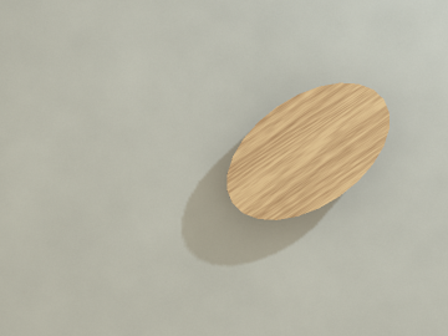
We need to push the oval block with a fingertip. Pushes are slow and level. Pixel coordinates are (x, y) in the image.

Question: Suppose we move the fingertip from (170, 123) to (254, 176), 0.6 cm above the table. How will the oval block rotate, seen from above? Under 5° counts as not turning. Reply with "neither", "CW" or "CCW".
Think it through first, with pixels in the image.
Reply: In the image, it goes mostly right.
The center of mass is at (306, 152).
The push's line passes below the center of mass.
Pushing right, below the center of mass, turns it counterclockwise.
Answer: CCW
